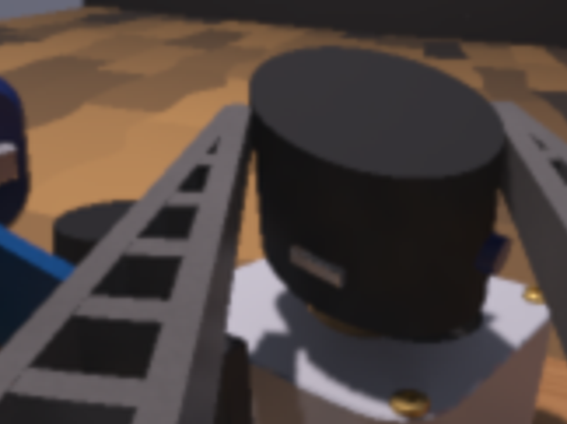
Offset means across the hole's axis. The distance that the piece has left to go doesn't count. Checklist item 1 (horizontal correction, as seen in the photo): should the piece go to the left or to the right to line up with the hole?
Right
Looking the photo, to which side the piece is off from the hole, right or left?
Left
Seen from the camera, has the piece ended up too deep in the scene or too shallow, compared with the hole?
Too shallow
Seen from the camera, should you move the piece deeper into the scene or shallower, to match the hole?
Deeper
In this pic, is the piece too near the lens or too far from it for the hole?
Too near
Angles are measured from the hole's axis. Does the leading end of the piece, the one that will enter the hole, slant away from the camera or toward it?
away
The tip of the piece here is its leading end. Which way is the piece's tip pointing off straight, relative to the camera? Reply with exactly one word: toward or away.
away
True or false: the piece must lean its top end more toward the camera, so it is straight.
False
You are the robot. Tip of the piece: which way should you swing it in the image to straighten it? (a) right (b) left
b
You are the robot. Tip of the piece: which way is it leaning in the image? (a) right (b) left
a
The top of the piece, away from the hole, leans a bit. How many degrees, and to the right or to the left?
3° to the left
